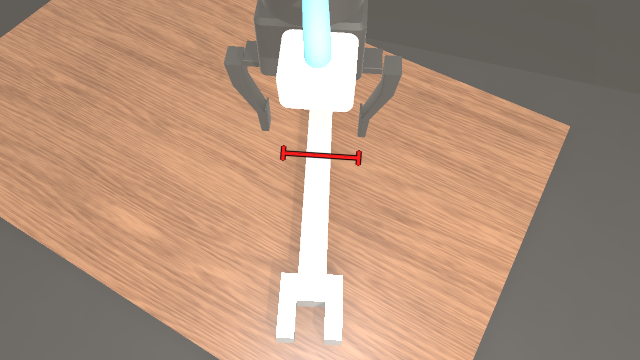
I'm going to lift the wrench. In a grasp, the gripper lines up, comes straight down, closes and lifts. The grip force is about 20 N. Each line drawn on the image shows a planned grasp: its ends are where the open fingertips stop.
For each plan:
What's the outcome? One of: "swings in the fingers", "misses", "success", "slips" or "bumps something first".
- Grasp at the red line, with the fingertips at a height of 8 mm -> swings in the fingers
